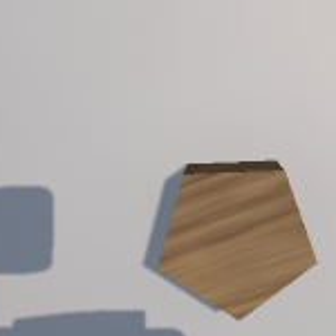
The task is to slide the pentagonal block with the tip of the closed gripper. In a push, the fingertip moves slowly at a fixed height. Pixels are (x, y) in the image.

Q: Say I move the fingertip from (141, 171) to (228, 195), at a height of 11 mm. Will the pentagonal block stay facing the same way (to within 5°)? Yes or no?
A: No
